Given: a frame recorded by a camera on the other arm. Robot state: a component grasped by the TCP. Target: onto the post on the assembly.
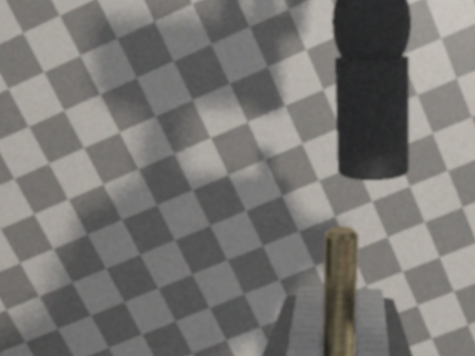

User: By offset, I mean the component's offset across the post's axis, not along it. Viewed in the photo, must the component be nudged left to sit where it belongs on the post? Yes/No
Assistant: Yes
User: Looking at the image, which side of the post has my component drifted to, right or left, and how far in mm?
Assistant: Right, 5.2 mm
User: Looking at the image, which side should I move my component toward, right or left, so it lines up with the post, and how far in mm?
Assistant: Left, 5.2 mm
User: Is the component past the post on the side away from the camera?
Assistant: No
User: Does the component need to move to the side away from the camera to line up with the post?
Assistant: Yes
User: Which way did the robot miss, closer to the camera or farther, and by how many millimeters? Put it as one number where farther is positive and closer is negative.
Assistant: -21.2 mm
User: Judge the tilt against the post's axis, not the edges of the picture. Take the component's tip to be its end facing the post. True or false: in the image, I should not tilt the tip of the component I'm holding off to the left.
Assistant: False
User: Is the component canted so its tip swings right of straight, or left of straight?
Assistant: Right
